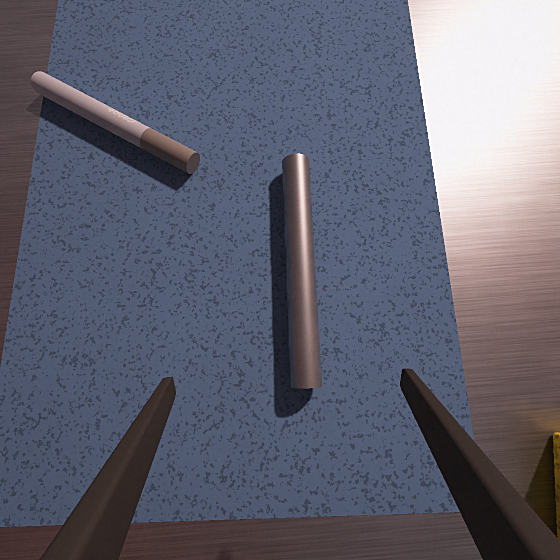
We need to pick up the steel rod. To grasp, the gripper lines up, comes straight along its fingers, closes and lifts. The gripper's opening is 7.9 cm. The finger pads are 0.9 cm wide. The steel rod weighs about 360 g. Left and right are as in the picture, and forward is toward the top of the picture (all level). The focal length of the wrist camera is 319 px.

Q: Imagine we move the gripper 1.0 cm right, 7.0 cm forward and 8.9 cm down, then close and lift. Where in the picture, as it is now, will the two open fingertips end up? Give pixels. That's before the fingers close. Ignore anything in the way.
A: (240, 262) and (358, 258)

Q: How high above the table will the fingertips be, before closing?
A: 0.8 cm

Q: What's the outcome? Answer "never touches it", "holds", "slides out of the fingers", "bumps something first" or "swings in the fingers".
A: holds

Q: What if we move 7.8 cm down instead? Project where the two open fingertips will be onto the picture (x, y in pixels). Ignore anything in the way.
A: (217, 371) and (351, 366)

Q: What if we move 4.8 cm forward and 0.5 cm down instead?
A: (187, 257) and (385, 250)

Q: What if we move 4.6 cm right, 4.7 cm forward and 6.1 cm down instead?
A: (296, 287) and (435, 282)
